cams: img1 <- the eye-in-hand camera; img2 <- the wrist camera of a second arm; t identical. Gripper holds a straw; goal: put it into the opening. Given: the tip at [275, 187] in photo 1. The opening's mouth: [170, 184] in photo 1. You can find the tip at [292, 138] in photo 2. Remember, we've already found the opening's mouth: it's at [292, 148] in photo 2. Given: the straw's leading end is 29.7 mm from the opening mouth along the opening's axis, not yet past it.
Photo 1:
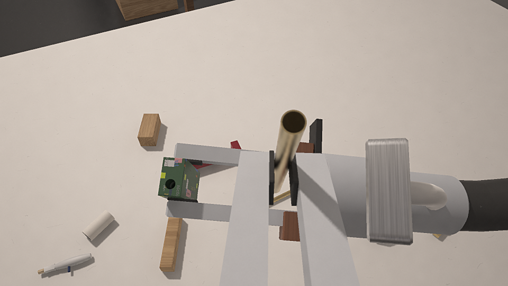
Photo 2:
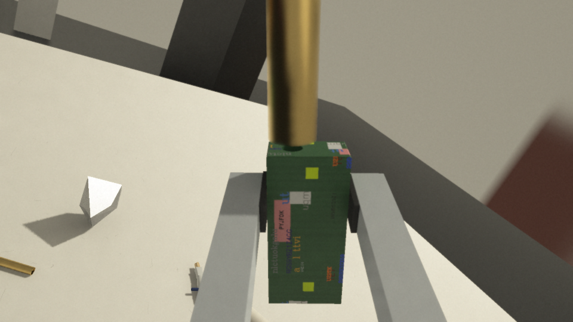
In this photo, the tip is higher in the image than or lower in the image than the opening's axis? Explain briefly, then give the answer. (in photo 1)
Tip at [275, 187], opening at [170, 184]
Gap along the axis ≈ 29.7 mm
Pushed straight in, it lands at [273, 193]
Its miss has a component of 9.3 px down in the image
Scale that way ≈ 1.31 px/mm
Offset = 9.3 / 1.31 = 7.1 mm
So: lower
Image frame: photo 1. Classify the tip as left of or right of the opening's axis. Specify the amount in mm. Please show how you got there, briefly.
Tip at [275, 187], opening at [170, 184]
Gap along the axis ≈ 29.7 mm
Pushed straight in, it lands at [273, 193]
Its miss has a component of 103.6 px right
Scale that way ≈ 1.31 px/mm
Offset = 103.6 / 1.31 = 79.1 mm
So: right, 79.1 mm
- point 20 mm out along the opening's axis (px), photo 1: [163, 180]
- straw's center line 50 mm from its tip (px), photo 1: [278, 175]
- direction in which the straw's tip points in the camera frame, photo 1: [0.03, 0.26, 0.97]
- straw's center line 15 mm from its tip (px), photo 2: [293, 32]
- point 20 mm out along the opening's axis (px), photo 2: [292, 95]
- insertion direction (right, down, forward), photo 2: [0.00, 0.93, 0.37]
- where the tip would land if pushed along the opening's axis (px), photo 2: [290, 297]
